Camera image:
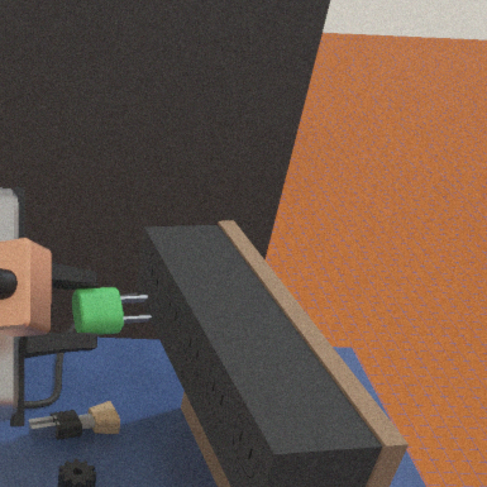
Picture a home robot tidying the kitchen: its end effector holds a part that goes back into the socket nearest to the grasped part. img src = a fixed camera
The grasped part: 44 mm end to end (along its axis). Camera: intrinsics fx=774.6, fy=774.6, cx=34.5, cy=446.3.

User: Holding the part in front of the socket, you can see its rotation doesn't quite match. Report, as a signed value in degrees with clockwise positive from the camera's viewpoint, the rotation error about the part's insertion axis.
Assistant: +35 degrees
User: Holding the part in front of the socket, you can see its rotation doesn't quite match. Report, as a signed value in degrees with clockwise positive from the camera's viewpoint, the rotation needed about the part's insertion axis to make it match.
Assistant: -35 degrees
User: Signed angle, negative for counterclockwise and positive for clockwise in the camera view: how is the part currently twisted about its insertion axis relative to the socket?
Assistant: 35°
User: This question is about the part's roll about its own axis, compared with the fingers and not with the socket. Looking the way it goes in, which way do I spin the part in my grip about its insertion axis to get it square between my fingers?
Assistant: Clockwise
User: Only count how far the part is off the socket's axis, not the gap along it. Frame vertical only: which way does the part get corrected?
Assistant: Toward the bottom
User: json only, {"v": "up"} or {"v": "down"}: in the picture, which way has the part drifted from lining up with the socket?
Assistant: {"v": "up"}
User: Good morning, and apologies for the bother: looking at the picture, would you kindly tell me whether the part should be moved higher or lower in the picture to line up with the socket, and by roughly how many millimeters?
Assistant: Lower, by 1.7 mm
